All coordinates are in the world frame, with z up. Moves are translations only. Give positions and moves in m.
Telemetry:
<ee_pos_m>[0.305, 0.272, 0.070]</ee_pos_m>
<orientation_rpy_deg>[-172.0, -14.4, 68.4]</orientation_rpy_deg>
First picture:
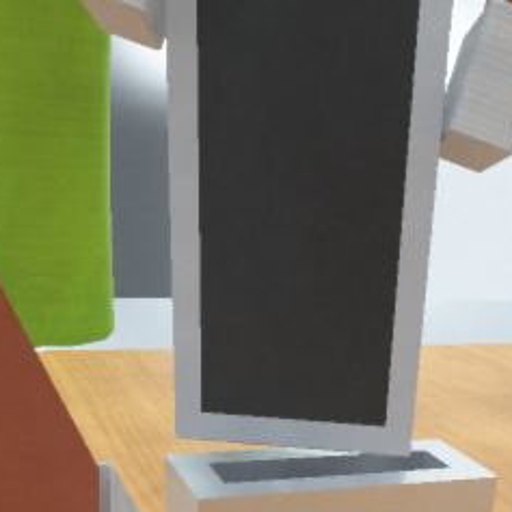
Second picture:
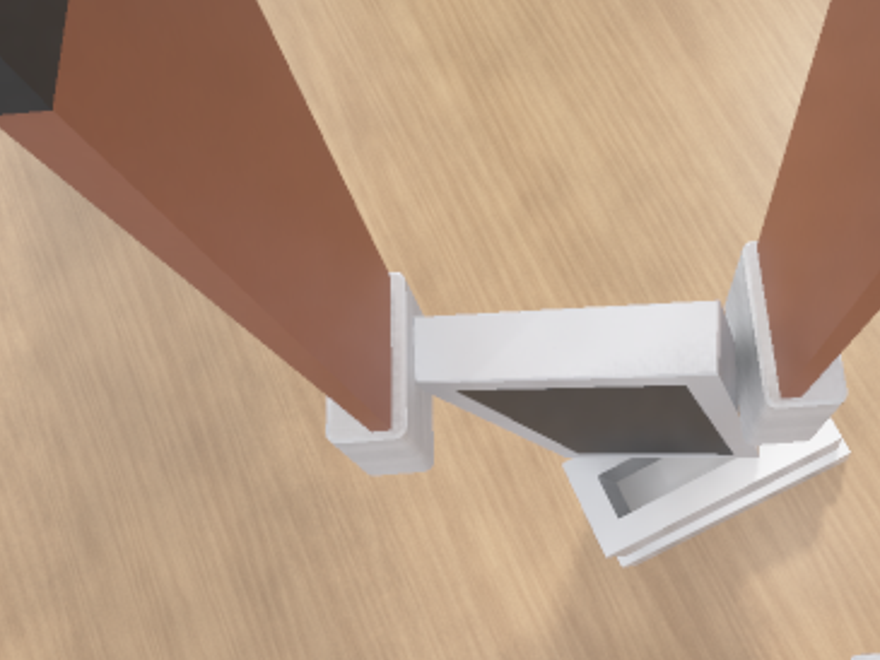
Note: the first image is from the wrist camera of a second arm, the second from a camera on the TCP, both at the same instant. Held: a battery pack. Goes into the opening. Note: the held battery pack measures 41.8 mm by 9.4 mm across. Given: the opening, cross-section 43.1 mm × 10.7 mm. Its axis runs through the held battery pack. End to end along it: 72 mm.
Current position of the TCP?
[0.305, 0.272, 0.070]

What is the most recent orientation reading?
[-172.0, -14.4, 68.4]

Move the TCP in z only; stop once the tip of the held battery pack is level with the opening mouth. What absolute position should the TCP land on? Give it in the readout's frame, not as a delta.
[0.305, 0.272, 0.067]

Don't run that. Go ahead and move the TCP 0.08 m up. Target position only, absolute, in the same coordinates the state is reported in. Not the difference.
[0.305, 0.272, 0.150]
